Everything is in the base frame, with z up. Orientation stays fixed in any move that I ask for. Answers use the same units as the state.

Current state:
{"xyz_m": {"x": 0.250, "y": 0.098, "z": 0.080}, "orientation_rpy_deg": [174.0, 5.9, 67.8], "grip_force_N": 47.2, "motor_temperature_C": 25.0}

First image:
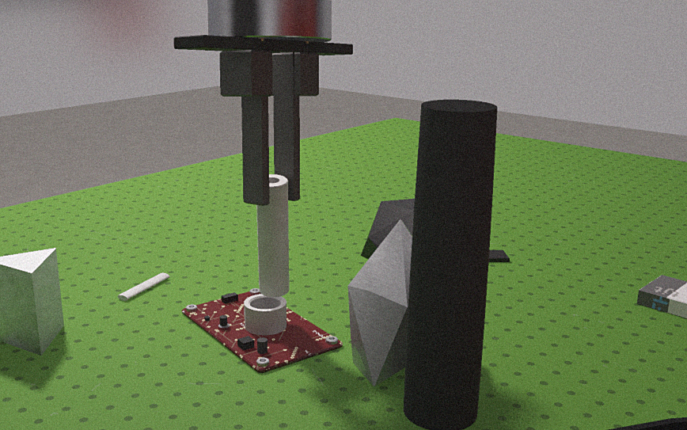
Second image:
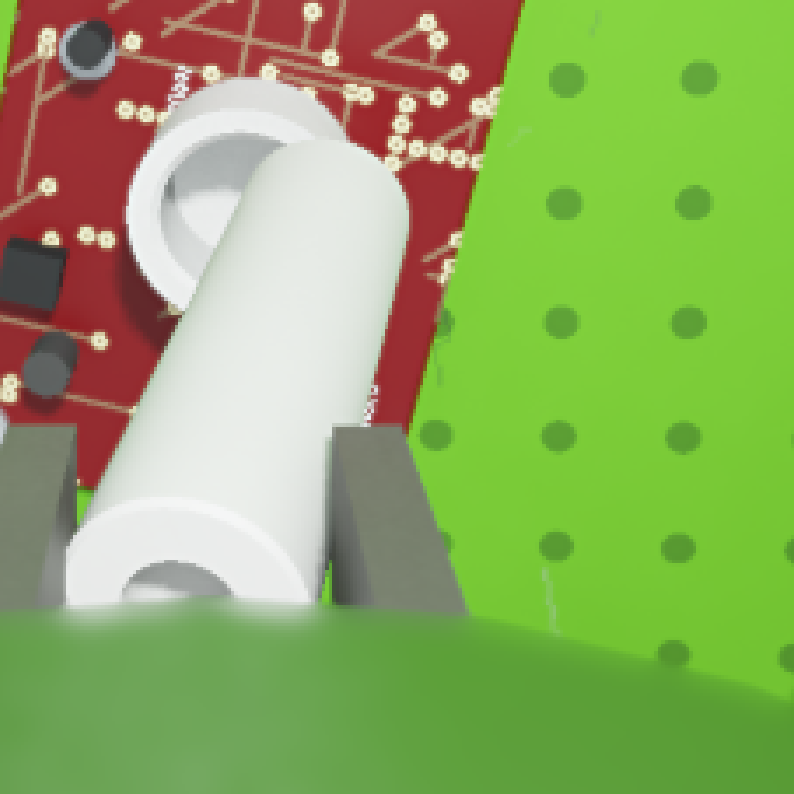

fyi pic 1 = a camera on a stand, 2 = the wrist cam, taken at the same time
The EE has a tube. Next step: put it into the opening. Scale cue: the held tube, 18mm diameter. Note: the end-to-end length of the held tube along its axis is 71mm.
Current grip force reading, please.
47.2 N
